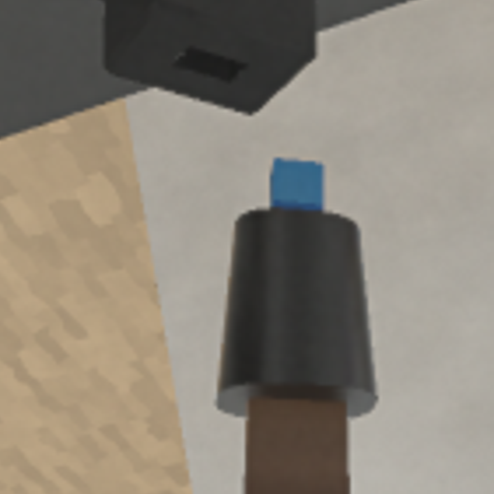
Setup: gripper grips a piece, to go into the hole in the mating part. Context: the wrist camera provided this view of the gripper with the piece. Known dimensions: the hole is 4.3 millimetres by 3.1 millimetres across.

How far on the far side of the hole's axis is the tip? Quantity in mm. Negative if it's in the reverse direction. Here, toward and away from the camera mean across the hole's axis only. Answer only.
6.0

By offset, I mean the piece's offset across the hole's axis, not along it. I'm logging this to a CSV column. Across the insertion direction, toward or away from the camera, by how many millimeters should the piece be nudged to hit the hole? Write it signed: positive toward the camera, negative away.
6.0

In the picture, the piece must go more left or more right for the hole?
More left

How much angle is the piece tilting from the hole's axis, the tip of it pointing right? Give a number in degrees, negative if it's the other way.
1

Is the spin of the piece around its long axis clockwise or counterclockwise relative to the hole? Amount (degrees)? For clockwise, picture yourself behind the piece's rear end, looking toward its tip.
Can't tell exactly from this view: probably between 4° counterclockwise and 34° counterclockwise. I'd look again from closer, or from another side.

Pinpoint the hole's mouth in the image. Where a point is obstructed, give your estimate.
(210,66)

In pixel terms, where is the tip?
(296,167)

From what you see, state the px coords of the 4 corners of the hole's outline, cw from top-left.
(190,47), (246,65), (228,83), (173,66)

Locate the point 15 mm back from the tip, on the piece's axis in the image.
(296,349)

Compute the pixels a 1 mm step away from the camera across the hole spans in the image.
7.3

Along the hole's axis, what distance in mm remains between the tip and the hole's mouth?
4.7 mm

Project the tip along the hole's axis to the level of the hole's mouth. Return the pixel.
(296,112)
